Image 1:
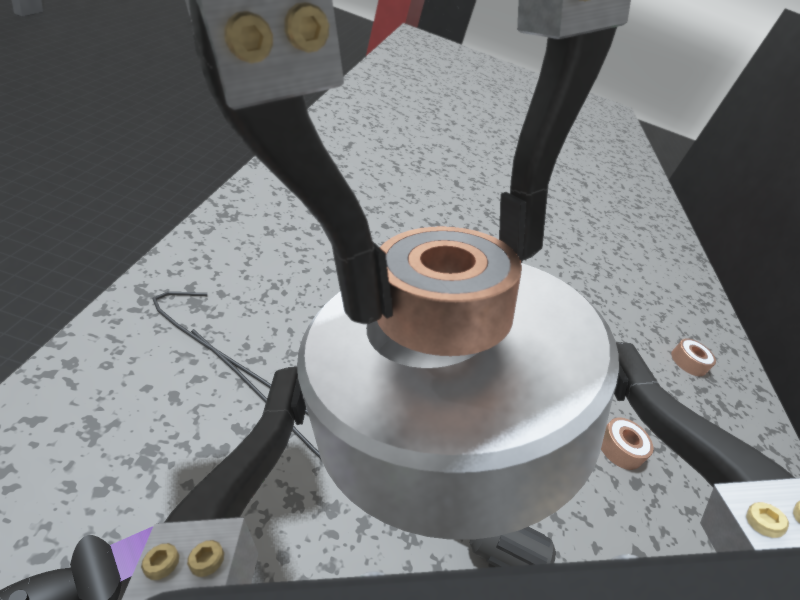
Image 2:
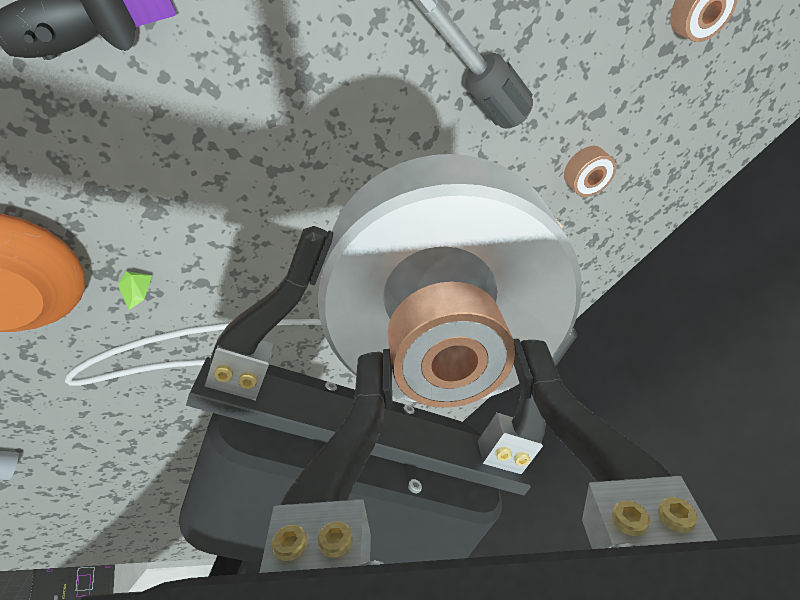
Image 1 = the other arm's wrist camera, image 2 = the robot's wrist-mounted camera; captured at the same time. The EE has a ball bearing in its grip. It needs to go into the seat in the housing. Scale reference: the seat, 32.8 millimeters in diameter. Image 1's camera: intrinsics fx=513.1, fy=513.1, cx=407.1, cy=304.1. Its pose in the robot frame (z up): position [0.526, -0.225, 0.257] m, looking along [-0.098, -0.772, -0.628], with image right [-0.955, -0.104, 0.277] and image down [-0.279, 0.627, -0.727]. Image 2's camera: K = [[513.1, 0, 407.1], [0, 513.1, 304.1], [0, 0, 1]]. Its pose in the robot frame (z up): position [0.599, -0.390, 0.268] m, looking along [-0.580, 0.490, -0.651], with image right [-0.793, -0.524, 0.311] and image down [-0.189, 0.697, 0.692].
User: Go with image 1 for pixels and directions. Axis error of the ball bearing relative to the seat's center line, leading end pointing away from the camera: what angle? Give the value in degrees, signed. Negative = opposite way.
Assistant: -2

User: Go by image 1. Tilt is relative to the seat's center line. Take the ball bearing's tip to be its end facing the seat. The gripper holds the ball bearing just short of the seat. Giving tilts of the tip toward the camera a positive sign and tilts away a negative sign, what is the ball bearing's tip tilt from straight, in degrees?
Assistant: +2°
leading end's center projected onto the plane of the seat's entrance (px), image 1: (445, 335)
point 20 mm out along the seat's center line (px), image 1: (425, 255)

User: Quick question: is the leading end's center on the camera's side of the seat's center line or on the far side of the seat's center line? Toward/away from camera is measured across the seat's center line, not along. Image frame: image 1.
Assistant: camera's side
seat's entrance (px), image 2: (440, 297)
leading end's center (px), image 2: (444, 330)
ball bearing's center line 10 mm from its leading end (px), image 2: (451, 353)
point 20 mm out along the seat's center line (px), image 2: (446, 340)
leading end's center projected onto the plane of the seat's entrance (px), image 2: (442, 315)
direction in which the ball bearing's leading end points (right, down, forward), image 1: [-0.02, 0.82, 0.58]
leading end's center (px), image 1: (444, 311)

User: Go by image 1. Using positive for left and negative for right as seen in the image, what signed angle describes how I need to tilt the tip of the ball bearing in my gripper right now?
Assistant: -5°

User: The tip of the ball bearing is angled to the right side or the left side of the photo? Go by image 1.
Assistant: It is angled to the left side.
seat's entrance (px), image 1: (430, 323)

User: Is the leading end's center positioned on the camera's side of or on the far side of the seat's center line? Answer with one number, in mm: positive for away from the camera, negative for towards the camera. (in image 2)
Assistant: 6
